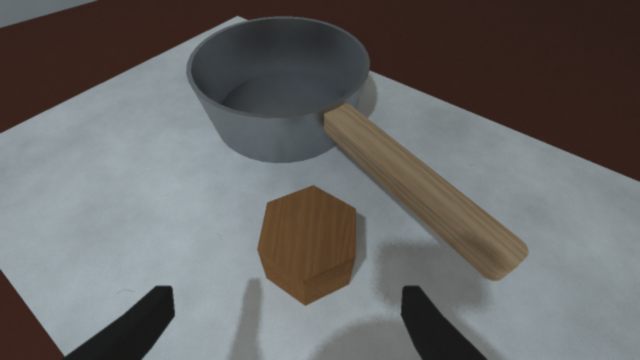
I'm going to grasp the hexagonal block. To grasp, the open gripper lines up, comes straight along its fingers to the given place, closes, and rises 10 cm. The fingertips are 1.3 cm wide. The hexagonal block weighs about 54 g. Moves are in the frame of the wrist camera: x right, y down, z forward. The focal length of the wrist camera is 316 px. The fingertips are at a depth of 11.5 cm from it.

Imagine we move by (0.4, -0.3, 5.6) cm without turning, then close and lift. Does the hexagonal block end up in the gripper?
Yes

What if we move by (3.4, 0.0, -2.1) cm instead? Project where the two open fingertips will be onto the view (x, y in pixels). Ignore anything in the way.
(257, 328) and (532, 327)

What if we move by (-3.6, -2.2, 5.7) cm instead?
(155, 221) and (308, 221)

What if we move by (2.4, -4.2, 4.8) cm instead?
(262, 185) and (422, 185)

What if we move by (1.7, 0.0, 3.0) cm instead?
(241, 276) and (422, 276)
